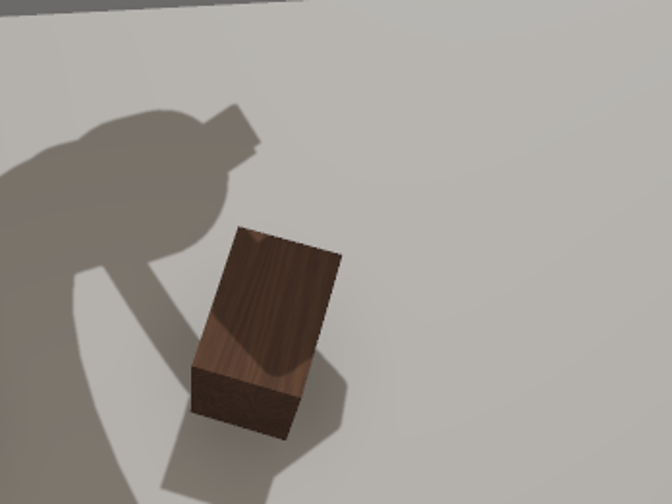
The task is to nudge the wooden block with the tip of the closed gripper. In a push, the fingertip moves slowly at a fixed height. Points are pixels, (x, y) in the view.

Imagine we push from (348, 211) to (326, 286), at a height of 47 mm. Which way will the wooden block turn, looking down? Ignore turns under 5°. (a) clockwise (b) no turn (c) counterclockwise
a
